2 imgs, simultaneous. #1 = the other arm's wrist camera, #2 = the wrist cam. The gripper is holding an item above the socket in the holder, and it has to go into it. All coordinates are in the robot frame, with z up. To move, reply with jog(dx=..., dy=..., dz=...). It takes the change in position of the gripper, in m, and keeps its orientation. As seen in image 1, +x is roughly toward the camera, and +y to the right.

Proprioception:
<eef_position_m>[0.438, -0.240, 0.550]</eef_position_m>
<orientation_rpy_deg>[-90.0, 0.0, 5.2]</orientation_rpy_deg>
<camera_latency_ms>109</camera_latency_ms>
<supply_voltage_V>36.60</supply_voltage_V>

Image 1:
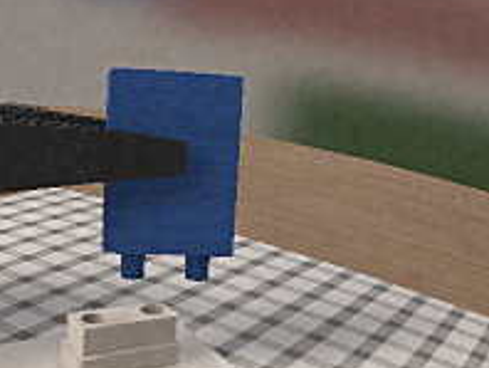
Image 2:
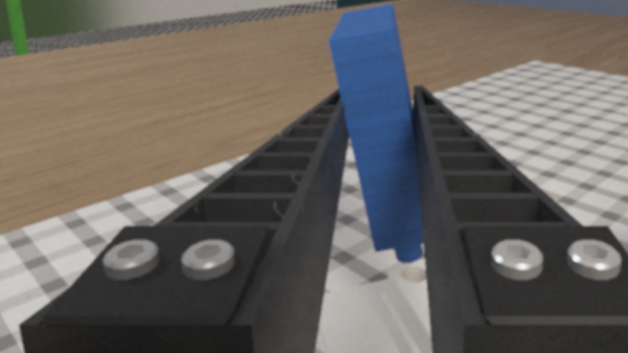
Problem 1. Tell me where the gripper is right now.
[0.438, -0.240, 0.550]
